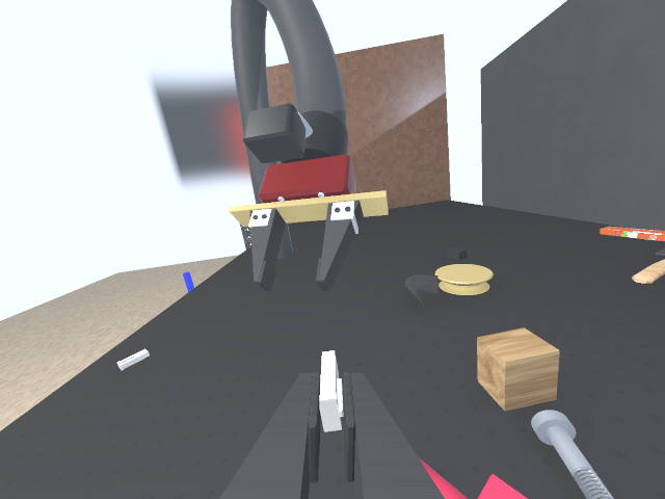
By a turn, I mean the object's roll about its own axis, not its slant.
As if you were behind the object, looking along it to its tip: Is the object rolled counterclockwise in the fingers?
yes
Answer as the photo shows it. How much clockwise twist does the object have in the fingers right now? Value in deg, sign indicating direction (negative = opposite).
-9
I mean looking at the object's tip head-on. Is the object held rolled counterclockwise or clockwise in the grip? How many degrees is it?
clockwise, 9 degrees
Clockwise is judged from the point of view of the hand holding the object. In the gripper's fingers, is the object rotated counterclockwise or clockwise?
counterclockwise
